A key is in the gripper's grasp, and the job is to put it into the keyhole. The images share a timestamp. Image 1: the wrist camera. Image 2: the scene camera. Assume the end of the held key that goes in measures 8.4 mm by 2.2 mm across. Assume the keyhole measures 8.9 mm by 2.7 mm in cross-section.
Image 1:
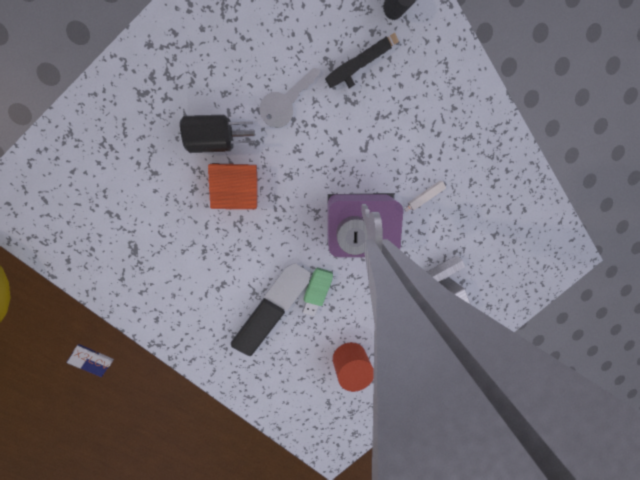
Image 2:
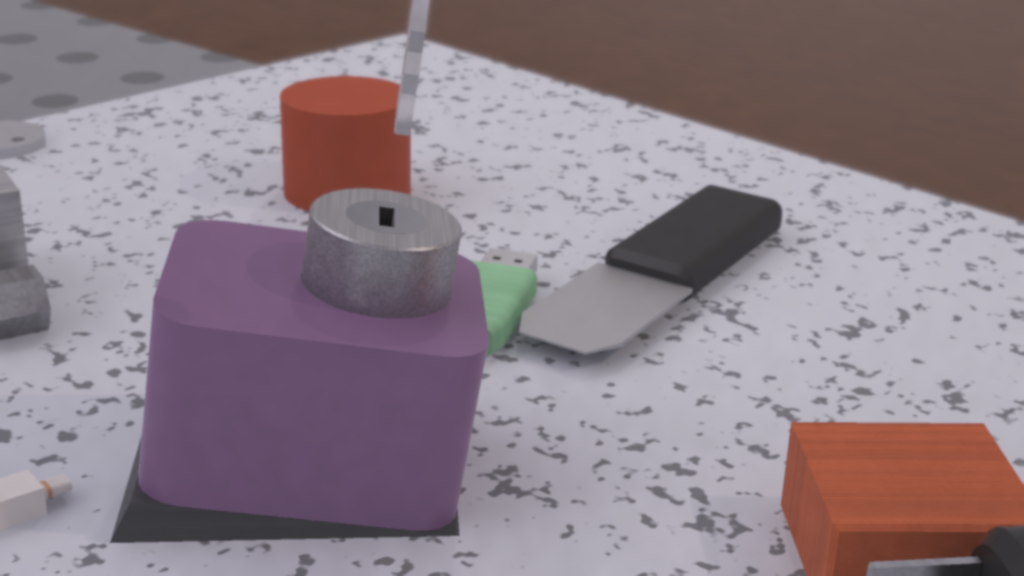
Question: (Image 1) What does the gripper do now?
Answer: Tilt the key's tail end 11 degrees toward the top of the picture, pivoting on its tip. Shift the key 1 mm to the left and 27 mm toward the bottom of the picture. Then push it straight in.
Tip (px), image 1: (363, 206)
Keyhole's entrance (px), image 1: (355, 237)
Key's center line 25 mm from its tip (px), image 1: (369, 222)
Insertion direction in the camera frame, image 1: [0.00, -0.28, 0.96]
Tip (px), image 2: (402, 133)
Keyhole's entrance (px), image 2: (386, 217)
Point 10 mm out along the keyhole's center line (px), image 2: (394, 163)
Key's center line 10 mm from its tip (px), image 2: (411, 67)
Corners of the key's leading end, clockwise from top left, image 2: (394, 131), (409, 133), (409, 135), (395, 133)
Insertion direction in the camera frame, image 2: [-0.17, 0.90, 0.40]
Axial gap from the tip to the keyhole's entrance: 25 mm
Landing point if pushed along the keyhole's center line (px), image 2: (379, 282)
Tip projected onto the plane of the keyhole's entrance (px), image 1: (358, 199)
